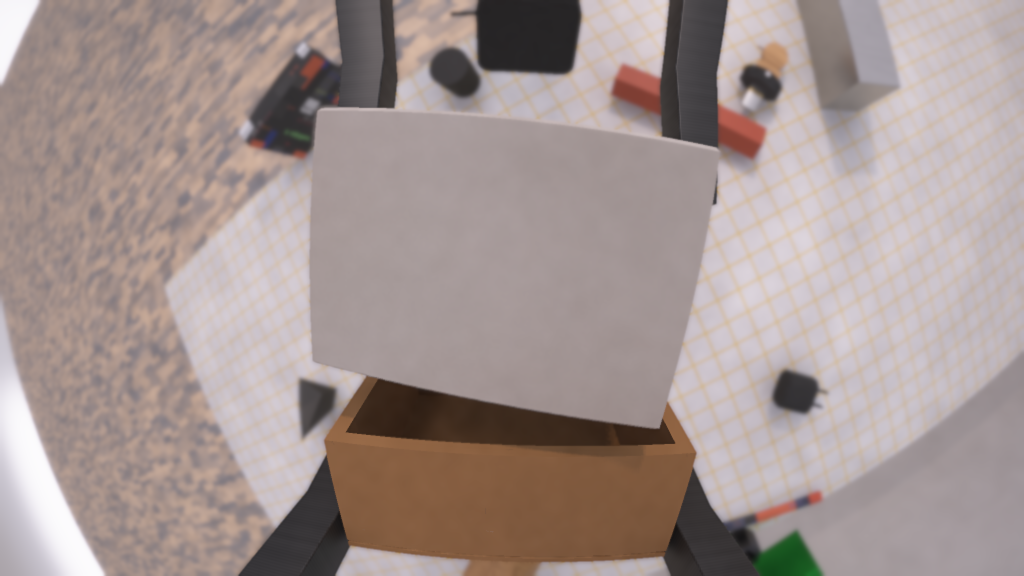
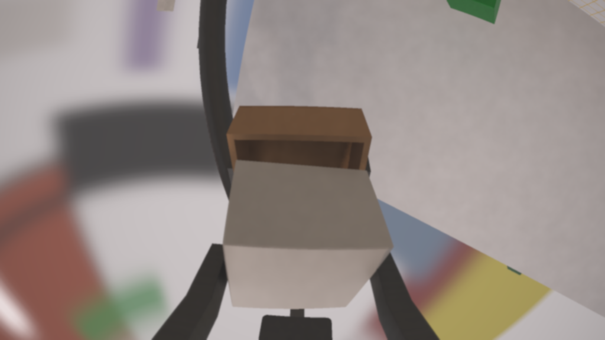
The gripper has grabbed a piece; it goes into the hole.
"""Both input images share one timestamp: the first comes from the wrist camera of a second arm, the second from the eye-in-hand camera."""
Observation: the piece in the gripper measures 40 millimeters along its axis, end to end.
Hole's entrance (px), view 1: [512, 369]
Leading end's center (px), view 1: [506, 335]
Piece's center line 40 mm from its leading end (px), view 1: [530, 133]
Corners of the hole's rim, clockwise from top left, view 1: [414, 321], [614, 327], [675, 443], [345, 432]
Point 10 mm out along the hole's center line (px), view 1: [514, 327]
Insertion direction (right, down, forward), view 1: [-0.03, 0.96, 0.27]
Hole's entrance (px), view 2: [298, 188]
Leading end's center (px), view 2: [294, 208]
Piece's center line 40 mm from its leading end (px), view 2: [300, 285]
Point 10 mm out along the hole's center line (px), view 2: [297, 203]
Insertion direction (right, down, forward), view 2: [0.01, -0.65, 0.76]
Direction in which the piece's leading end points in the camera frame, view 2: [-0.07, -0.65, 0.76]
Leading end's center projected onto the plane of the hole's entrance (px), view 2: [295, 194]
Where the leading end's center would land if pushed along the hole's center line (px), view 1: [504, 378]
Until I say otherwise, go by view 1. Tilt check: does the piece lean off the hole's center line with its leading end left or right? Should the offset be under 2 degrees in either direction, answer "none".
Left
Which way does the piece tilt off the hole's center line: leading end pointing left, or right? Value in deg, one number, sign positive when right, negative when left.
-5
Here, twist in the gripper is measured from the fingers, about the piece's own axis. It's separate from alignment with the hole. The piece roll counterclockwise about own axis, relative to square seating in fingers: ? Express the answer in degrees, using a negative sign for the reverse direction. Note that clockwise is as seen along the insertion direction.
-8
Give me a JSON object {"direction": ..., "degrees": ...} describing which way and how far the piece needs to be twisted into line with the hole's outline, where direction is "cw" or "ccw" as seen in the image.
{"direction": "ccw", "degrees": 8}
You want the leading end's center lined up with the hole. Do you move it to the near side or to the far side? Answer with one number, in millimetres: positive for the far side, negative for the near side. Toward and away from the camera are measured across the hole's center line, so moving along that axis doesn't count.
4.3
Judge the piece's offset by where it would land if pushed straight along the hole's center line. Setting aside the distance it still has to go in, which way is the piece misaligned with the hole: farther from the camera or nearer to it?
Nearer
